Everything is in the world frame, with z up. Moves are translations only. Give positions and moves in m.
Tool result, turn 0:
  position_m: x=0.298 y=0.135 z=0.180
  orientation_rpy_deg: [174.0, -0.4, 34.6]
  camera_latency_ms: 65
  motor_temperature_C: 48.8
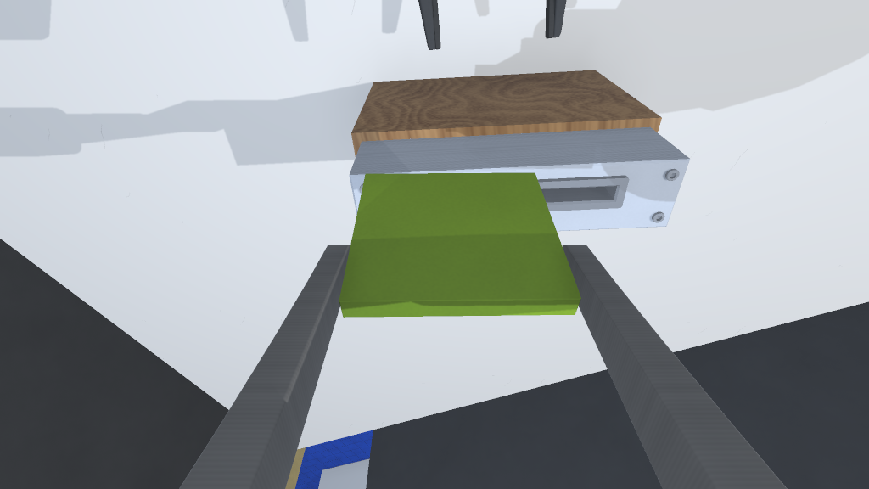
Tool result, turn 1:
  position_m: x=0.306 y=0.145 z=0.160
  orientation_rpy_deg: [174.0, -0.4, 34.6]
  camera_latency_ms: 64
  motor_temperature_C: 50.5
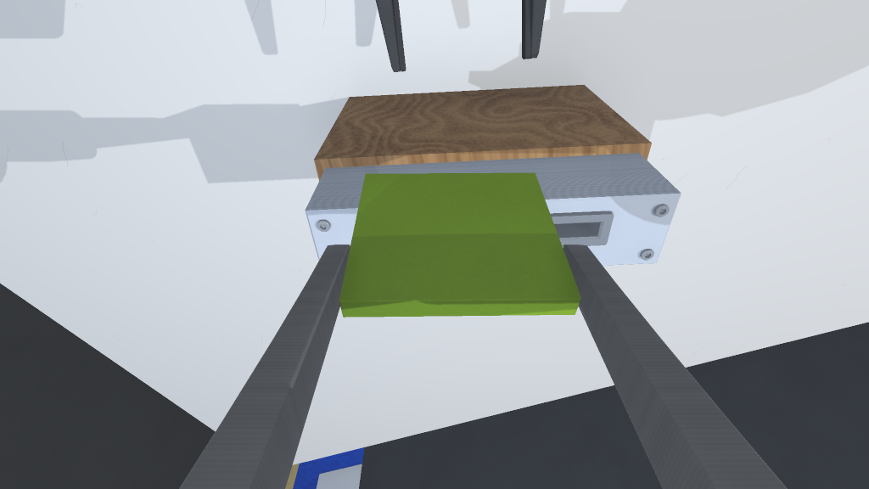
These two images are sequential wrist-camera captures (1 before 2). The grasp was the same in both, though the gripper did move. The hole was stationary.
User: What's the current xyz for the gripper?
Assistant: x=0.306 y=0.145 z=0.160
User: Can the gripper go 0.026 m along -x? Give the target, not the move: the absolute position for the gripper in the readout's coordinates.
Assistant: x=0.280 y=0.145 z=0.160
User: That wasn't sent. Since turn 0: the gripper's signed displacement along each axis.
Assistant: x=0.008 y=0.010 z=-0.020
